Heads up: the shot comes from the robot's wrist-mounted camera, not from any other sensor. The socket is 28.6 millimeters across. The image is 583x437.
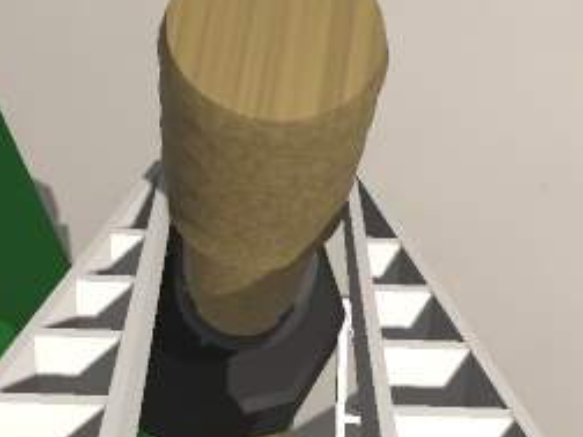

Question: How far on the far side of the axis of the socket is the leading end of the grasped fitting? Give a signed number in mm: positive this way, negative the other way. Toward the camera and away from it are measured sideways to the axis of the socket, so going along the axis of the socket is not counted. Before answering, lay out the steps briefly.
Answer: Leading end at (241, 294), socket at (201, 303)
Gap along the axis ≈ 12.7 mm
Pushed straight in, it lands at (238, 319)
Its miss has a component of 12.5 px to the near side
Scale that way ≈ 4.13 px/mm
Offset = 12.5 / 4.13 = 3.0 mm
Final answer: -3.0
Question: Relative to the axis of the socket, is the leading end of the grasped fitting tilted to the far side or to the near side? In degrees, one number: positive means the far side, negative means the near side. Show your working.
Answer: Leading end at (241, 294)
50 mm back along its center line: (255, 186)
If it were straight, that would be at (256, 169)
The difference has a component of 17.0 px to the near side
At about 4.95 px/mm, that's 17.0 / 4.95 = 3.4 mm
Its tail end leans asin(3.4 / 50) = 4° that way, so its leading end points to the far side
Final answer: 4
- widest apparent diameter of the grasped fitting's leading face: 110 px
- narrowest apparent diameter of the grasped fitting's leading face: 102 px
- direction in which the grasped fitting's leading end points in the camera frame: [-0.07, 0.45, 0.89]
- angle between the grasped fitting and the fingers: 55°
